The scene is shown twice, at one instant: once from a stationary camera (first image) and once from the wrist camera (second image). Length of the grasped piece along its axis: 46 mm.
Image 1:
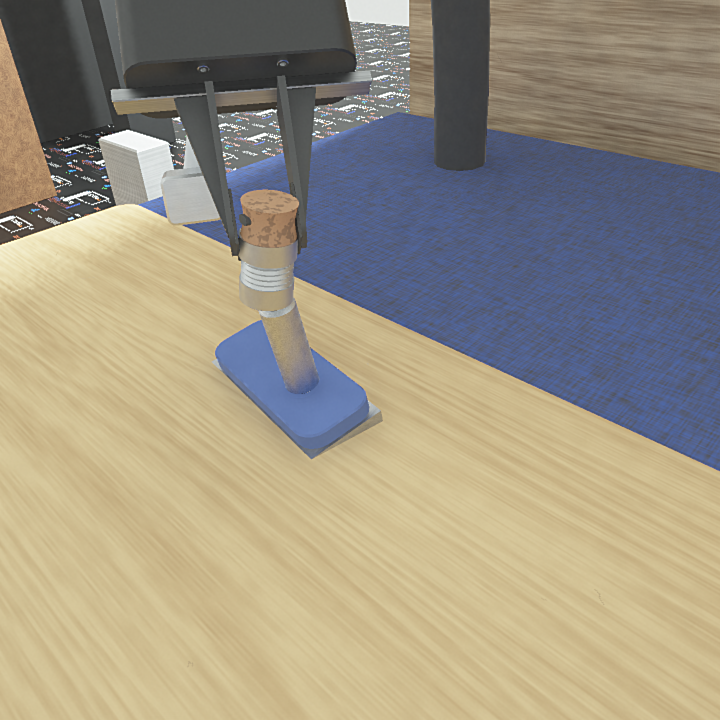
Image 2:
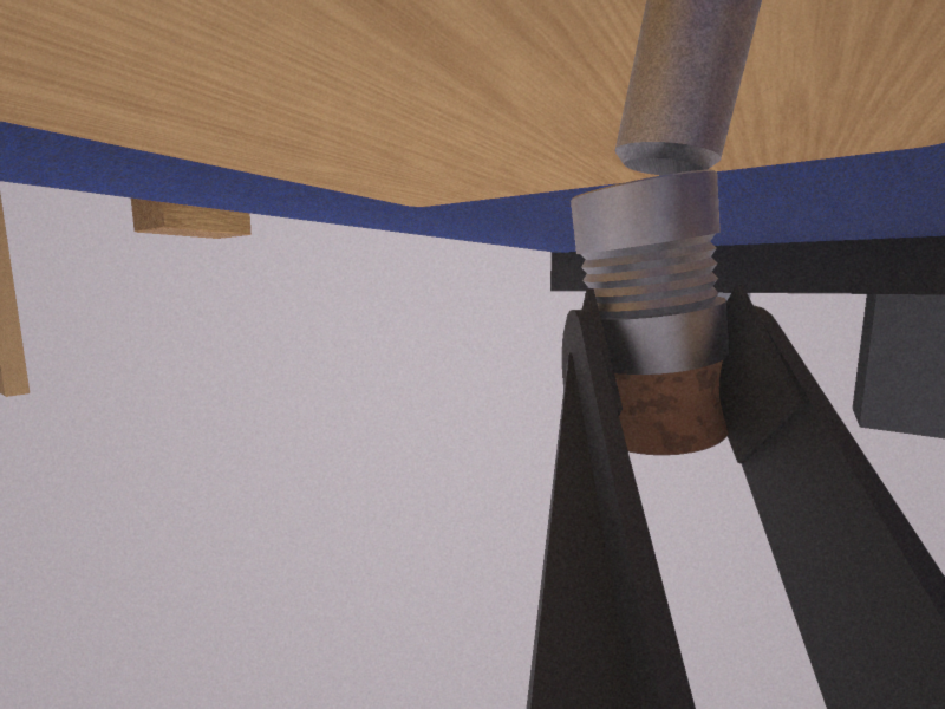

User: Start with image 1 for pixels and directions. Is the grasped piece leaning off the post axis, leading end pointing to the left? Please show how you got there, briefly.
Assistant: Leading end at [266, 297]
30 mm back along its center line: [268, 237]
If it were straight, that would be at [246, 240]
The difference has a component of 21.6 px to the right
At about 2.35 px/mm, that's 21.6 / 2.35 = 9.2 mm
Its rear end leans asin(9.2 / 30) = 18° that way, so its leading end points to the left
So: Yes

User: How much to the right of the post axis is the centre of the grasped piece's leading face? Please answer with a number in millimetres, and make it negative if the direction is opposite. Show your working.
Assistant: Leading end at [266, 297], post at [275, 302]
Gap along the axis ≈ 3.8 mm
Pushed straight on, it lands at [268, 303]
Its miss has a component of 7.5 px to the left
Scale that way ≈ 2.19 px/mm
Offset = 7.5 / 2.19 = 3.4 mm
So: -3.4

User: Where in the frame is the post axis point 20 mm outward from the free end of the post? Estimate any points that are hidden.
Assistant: [263, 266]

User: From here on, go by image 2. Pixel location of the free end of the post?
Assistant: [663, 167]

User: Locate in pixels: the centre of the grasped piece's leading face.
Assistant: [639, 186]

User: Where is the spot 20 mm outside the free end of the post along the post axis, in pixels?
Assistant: [636, 279]

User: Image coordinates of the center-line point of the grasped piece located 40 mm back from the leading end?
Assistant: [656, 398]

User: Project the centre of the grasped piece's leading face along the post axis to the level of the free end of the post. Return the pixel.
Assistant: [644, 164]
